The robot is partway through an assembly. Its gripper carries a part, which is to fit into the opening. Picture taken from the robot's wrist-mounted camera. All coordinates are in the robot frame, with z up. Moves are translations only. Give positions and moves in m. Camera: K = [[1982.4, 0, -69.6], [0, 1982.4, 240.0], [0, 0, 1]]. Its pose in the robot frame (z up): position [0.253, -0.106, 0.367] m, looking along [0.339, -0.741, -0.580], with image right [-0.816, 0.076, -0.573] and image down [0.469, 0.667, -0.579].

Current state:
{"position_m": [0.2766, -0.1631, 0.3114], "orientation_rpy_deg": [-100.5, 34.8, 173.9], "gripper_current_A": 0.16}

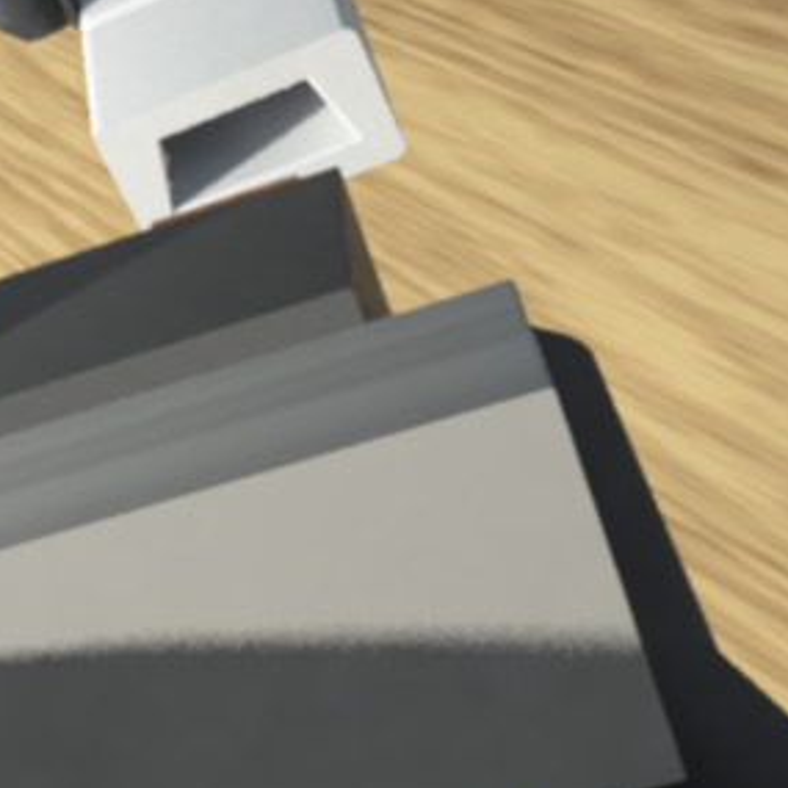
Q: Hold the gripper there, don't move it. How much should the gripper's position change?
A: [0.0000, 0.0000, 0.0000]
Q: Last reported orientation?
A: [-100.5, 34.8, 173.9]
